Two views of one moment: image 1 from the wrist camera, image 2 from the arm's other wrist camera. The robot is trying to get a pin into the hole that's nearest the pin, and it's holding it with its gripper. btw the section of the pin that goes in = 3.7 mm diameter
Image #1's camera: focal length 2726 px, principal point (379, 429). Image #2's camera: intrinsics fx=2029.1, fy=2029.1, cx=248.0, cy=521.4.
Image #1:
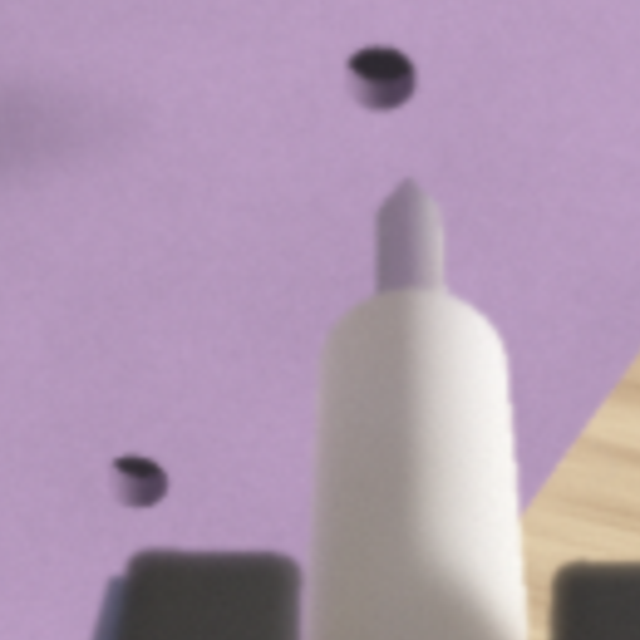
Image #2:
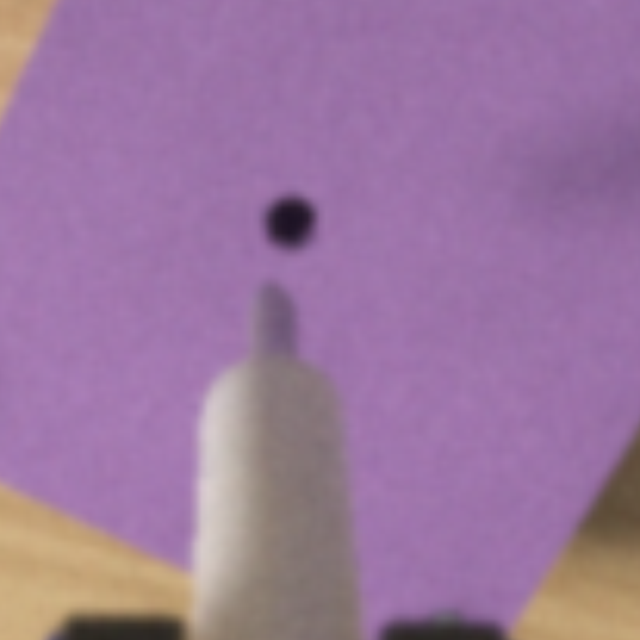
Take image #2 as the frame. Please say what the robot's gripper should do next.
Tilt the pin's back end 8 degrees up in the image, pivoting on its tip. Shift the pin 2.0 mm right and 1.4 mm up in the image. Then slide it straight in.
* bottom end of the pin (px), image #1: (408, 180)
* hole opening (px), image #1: (379, 78)
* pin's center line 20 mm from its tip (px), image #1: (410, 337)
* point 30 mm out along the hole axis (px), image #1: (367, 358)
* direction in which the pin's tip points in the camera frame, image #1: [0.00, -0.49, 0.87]
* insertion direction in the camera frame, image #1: [0.02, -0.61, 0.79]
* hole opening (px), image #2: (291, 223)
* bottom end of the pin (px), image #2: (271, 282)
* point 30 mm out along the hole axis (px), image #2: (306, 320)
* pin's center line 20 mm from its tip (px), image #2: (274, 394)
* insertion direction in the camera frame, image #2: [-0.02, -0.36, 0.93]
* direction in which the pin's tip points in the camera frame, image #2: [0.00, -0.49, 0.87]
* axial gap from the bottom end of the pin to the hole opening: 14.1 mm
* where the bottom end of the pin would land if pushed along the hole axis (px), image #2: (267, 240)
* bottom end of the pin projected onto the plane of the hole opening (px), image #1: (411, 60)
